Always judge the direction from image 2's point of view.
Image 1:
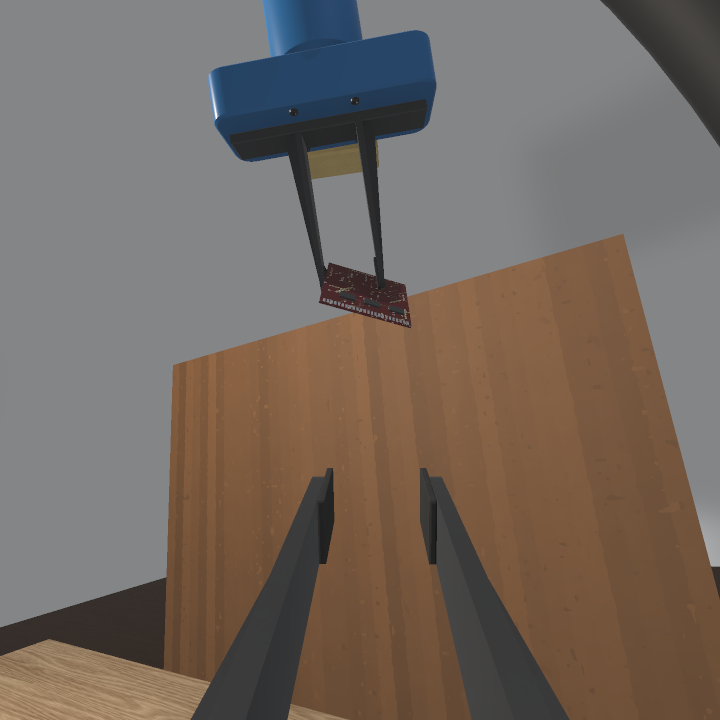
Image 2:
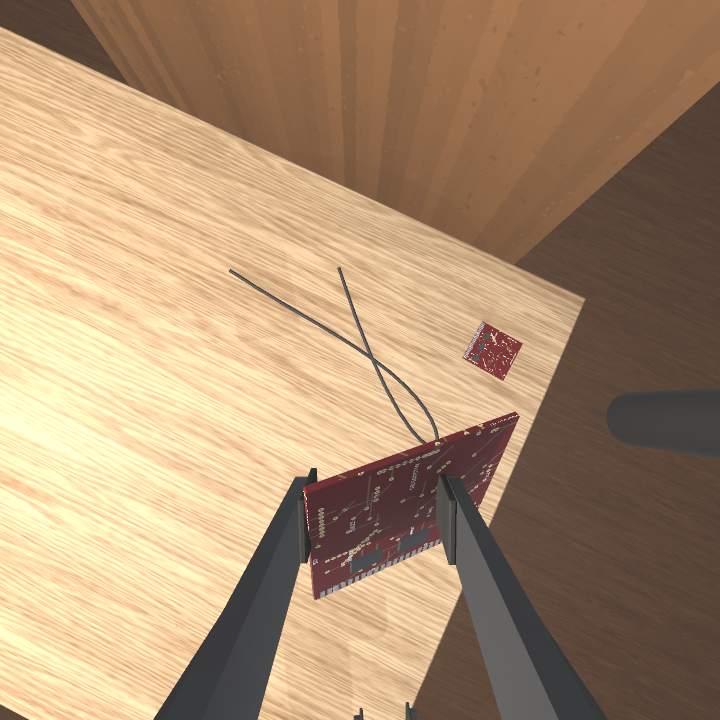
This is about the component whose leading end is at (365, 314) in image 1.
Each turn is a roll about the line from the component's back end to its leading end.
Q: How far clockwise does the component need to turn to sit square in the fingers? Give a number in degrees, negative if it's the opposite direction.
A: 25
